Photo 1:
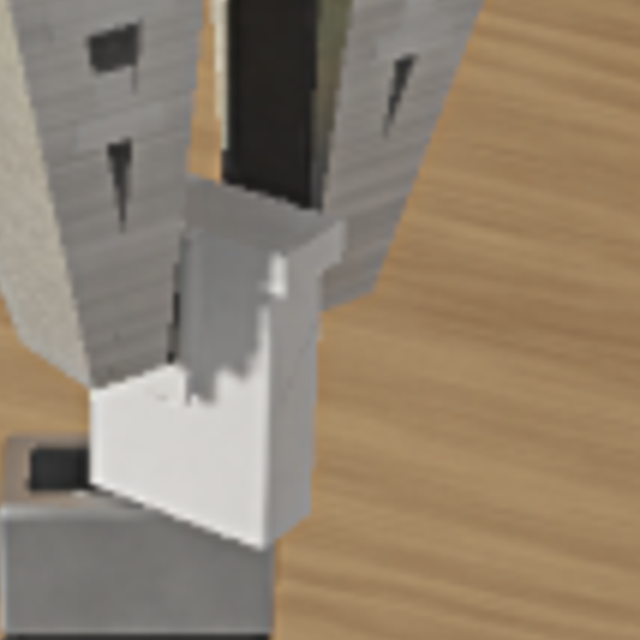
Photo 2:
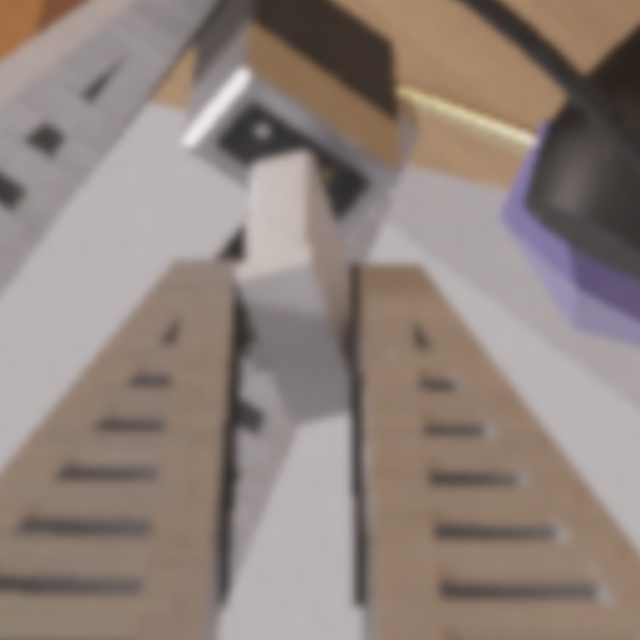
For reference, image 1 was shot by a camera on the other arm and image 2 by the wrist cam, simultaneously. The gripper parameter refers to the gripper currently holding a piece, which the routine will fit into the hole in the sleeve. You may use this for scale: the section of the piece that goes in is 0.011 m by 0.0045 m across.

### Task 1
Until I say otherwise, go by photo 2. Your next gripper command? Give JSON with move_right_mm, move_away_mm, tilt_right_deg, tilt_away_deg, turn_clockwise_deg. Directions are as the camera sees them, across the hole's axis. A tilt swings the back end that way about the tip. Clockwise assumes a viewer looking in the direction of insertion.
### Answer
{"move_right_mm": -0.7, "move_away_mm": -4.6, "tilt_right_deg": 0, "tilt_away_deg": 0, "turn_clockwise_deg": -36}

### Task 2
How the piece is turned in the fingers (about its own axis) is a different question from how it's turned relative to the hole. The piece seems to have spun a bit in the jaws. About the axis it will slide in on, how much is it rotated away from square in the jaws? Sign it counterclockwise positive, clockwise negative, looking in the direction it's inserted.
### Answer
18°
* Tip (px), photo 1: (200, 500)
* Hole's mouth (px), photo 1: (137, 470)
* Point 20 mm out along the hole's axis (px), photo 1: (137, 112)
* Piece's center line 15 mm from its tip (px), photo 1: (204, 234)
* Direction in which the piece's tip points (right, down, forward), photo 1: [0.00, 0.82, 0.57]
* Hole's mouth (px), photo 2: (294, 163)
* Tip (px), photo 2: (302, 218)
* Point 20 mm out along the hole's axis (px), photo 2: (290, 316)
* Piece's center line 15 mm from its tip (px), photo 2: (300, 333)
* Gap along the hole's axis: 0.1 mm
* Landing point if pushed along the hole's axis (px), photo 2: (302, 217)
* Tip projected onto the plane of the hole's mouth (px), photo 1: (200, 503)
